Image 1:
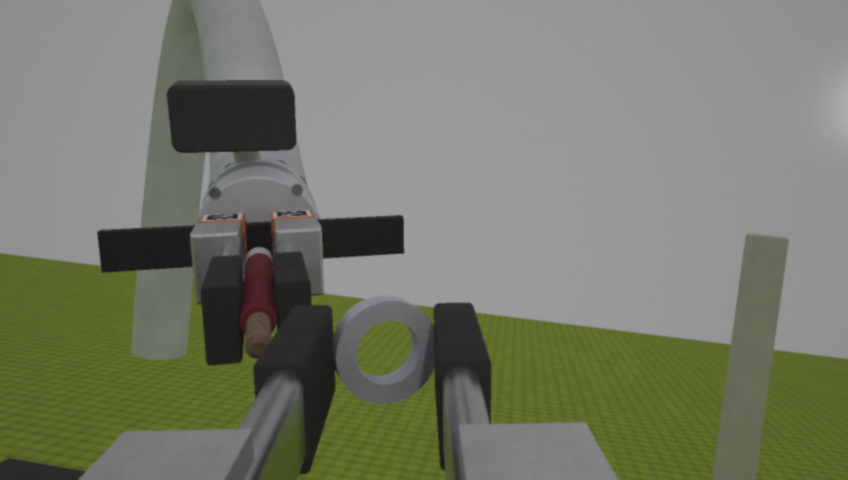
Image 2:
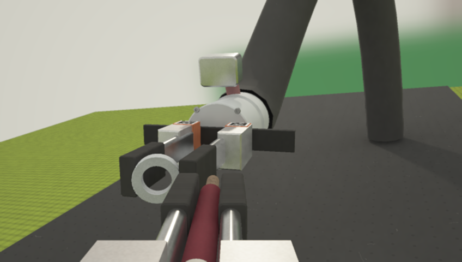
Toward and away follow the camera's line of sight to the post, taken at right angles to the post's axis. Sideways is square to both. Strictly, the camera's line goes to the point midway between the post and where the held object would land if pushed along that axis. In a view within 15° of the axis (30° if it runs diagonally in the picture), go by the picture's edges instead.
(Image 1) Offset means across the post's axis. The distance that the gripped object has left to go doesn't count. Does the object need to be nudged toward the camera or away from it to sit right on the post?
Toward it
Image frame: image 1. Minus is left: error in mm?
28 mm
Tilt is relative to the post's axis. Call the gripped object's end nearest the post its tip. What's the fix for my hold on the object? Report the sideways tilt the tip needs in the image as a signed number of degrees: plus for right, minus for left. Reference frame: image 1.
6°
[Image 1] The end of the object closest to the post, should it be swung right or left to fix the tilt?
It should be swung right.
